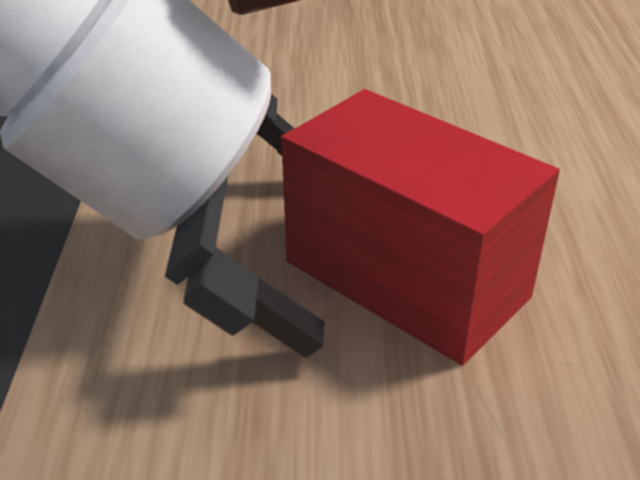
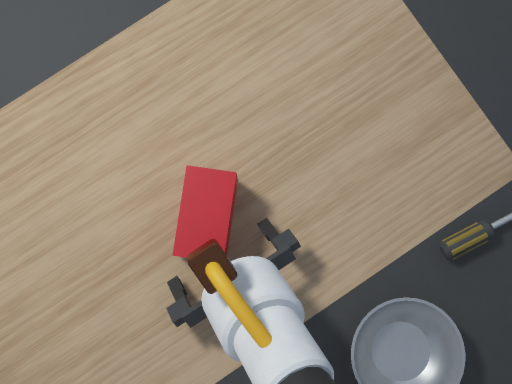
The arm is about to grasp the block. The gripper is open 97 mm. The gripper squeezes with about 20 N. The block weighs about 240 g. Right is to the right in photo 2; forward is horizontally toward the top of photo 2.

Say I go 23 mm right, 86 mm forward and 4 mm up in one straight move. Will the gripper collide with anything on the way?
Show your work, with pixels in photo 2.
Path of the gripper's tip: (218, 251) to (240, 168)
Height above the table: 10 mm to 14 mm
After 21 mm, a finger hits the block at (182, 256).
Answer: Yes
